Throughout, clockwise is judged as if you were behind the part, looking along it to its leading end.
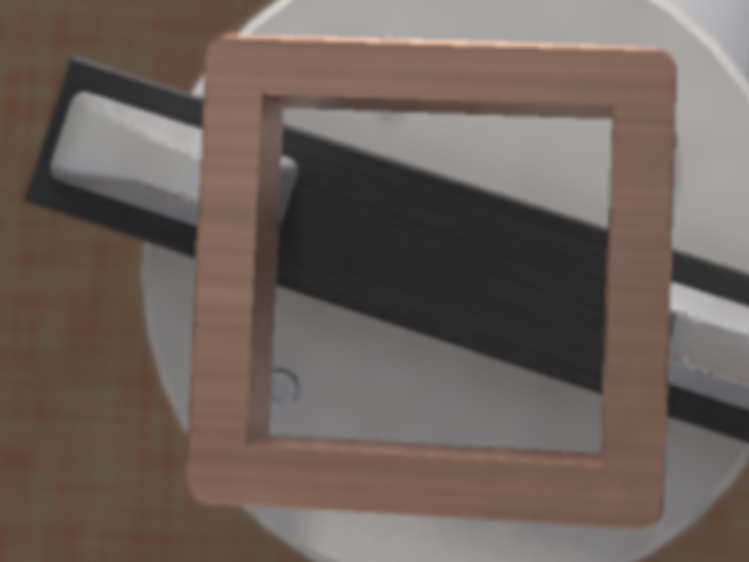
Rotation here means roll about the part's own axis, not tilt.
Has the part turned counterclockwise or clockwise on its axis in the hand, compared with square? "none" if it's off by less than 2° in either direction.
clockwise

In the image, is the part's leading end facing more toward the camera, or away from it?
toward
